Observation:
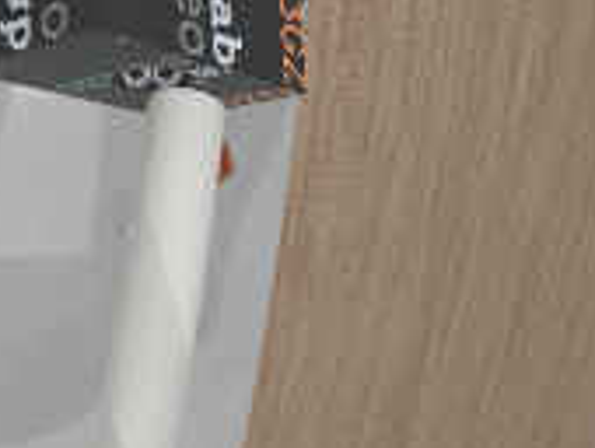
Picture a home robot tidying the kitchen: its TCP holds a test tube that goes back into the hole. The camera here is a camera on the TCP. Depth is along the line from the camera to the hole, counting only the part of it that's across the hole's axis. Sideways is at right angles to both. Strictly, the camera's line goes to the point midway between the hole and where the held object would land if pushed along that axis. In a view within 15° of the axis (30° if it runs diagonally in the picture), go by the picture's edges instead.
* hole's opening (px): (152, 79)
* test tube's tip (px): (187, 101)
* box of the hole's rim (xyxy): [110, 68, 195, 89]
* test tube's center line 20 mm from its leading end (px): (167, 254)
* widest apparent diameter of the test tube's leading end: 70 px
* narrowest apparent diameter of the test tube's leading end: 24 px
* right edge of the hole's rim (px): (195, 78)
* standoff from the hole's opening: 4 mm
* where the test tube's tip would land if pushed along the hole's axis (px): (186, 73)

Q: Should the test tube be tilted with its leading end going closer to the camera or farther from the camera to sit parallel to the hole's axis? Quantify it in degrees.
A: 6° closer

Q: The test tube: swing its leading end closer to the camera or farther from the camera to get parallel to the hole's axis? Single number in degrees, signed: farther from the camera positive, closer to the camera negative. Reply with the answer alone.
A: -6

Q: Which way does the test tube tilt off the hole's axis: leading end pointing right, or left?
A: right

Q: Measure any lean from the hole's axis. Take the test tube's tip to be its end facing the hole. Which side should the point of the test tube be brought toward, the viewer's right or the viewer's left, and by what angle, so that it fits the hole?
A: The viewer's left, 9°

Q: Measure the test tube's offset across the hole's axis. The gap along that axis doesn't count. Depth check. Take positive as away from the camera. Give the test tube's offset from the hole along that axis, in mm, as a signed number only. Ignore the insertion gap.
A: -3

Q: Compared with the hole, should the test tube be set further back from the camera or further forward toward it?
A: Further back
